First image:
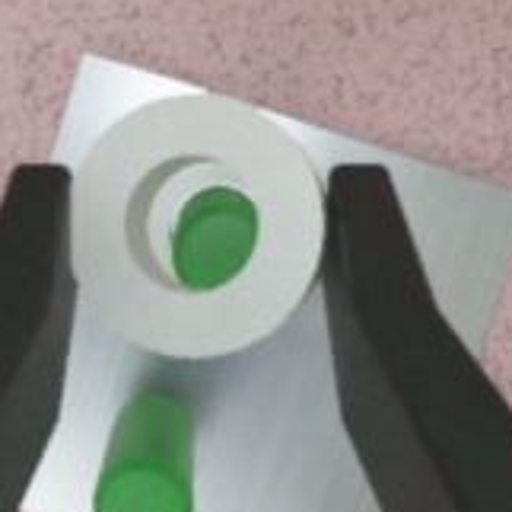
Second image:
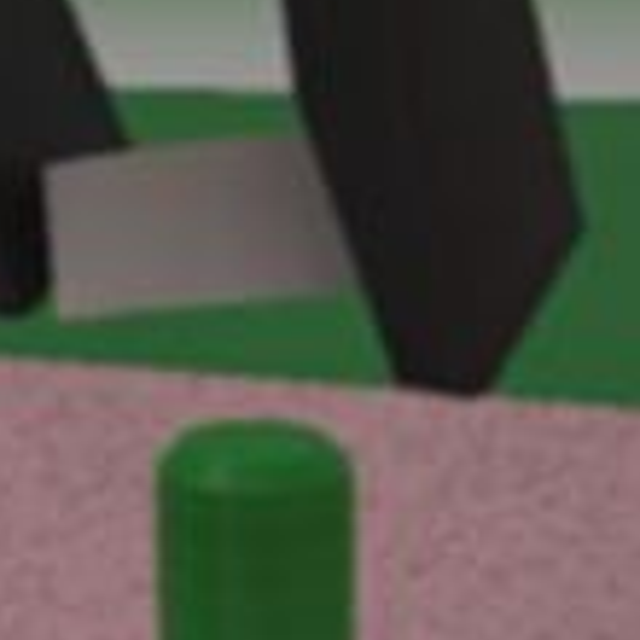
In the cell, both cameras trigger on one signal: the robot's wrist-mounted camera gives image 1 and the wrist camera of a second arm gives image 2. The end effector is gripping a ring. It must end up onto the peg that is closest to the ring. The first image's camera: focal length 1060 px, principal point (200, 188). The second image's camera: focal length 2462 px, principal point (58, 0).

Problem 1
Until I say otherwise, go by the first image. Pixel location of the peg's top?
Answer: (223, 255)

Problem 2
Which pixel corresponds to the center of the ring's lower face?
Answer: (209, 226)

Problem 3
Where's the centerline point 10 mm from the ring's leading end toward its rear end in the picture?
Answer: (195, 224)

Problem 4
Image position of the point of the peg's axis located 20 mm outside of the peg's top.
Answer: (226, 274)

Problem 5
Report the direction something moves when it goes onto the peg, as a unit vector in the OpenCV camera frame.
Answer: [0.00, -0.08, 1.00]

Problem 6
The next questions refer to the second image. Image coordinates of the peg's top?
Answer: (254, 439)

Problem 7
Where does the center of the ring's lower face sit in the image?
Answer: (269, 298)

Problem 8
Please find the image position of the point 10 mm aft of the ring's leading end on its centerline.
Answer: (256, 186)

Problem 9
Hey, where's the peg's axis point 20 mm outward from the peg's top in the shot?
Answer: (253, 213)

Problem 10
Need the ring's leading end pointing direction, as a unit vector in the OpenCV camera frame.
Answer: [0.10, 0.99, -0.13]

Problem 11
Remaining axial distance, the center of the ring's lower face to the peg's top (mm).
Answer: 11.0 mm

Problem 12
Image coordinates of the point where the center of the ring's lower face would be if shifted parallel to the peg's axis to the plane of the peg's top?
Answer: (269, 419)

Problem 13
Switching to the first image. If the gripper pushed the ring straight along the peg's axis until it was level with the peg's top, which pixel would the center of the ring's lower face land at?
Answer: (209, 218)

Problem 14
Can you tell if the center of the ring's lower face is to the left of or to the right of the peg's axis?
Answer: left

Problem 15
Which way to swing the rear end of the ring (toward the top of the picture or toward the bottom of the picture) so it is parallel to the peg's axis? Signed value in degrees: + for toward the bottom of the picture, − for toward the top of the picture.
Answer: +8

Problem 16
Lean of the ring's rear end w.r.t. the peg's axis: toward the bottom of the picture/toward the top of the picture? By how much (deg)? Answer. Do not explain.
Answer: up, 8 deg

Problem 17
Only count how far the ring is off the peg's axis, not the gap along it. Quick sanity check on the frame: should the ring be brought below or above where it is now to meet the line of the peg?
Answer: Below

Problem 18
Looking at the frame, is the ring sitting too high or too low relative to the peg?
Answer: Too high

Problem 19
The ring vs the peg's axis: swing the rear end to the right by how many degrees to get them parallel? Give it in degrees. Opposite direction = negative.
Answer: +12

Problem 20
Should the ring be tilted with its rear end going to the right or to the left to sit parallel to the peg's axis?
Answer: right

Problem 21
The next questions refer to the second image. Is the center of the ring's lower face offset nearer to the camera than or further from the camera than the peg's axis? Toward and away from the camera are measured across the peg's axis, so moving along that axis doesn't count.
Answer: further

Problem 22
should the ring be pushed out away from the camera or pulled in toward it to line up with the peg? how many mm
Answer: pulled in toward the camera, 6.4 mm
